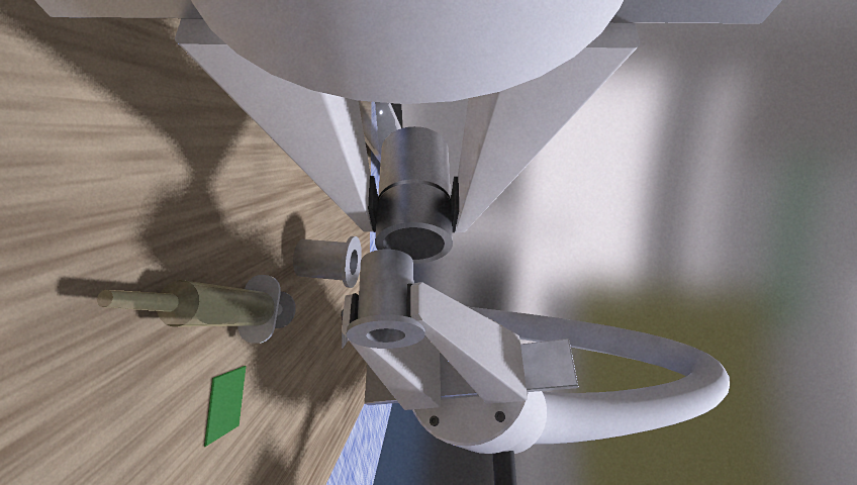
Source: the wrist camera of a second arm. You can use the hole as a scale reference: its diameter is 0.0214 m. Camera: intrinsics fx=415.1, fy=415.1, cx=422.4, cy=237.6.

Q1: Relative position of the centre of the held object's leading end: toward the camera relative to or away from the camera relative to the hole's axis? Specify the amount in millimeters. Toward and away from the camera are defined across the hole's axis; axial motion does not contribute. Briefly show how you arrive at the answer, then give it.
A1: Leading end at (386, 262), hole at (413, 244)
Gap along the axis ≈ 0.7 mm
Pushed straight in, it lands at (387, 261)
Its miss has a component of 17.6 px away from the camera
Scale that way ≈ 1.41 px/mm
Offset = 17.6 / 1.41 = 12.5 mm
Answer: Away, 12.5 mm

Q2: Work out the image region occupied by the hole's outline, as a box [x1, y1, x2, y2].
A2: [383, 227, 444, 259]

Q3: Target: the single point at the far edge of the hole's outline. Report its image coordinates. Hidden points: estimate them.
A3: (412, 259)

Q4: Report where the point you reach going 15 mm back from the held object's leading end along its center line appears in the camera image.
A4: (386, 299)

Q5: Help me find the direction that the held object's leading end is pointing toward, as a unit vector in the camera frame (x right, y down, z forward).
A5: [-0.04, -0.83, 0.55]
